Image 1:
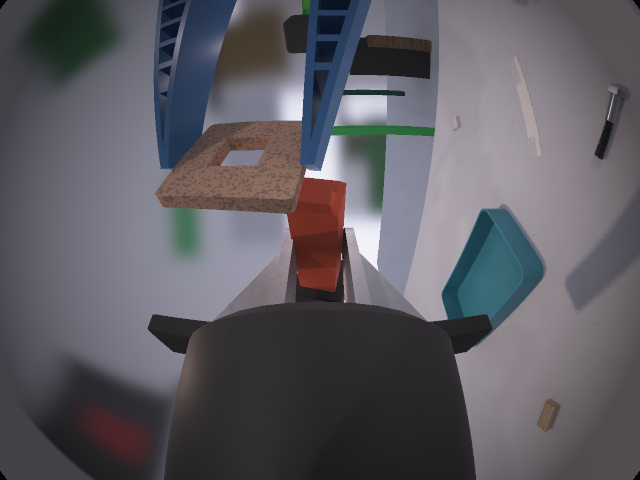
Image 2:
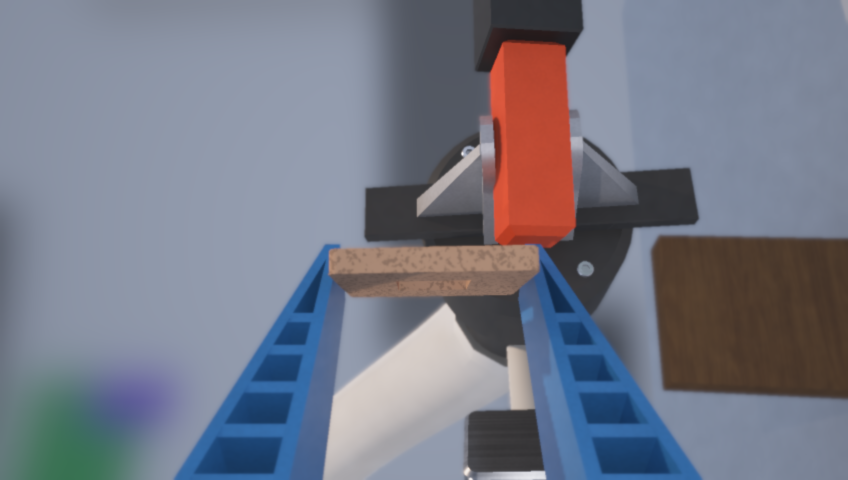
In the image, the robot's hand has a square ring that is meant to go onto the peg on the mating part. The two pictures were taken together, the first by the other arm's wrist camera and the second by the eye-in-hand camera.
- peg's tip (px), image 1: [317, 190]
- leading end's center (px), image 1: [243, 163]
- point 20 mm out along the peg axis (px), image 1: [315, 131]
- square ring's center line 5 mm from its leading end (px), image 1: [240, 151]
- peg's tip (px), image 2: [533, 241]
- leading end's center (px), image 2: [432, 263]
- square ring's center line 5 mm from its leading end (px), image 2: [432, 284]
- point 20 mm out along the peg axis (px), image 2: [537, 323]
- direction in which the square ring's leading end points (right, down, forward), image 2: [-0.02, -0.98, 0.20]
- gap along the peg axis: 7 mm
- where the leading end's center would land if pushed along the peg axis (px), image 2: [432, 237]
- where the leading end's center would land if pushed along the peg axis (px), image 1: [247, 179]

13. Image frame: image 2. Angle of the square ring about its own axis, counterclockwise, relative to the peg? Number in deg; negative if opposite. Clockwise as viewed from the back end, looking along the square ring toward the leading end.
6

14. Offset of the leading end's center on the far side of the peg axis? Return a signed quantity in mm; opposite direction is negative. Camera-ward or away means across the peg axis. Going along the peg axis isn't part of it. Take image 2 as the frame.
-7

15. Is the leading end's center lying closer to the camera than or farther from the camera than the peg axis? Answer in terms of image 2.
closer

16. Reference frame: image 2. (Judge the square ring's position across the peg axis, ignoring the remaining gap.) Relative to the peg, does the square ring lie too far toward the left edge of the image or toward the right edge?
It lies too far toward the left edge.

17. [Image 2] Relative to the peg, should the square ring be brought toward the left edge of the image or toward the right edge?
It should be brought toward the right edge.

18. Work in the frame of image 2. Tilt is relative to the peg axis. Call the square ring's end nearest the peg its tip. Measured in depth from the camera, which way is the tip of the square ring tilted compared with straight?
Toward the camera

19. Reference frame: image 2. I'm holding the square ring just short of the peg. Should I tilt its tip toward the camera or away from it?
Away from the camera.

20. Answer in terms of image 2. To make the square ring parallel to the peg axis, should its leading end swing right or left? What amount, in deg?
right, 1°

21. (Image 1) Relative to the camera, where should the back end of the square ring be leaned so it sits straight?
Away from the camera

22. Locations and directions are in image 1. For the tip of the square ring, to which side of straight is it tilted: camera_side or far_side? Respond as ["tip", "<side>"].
["tip", "far_side"]

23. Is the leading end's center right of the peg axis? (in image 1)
no

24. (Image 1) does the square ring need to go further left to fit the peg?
no
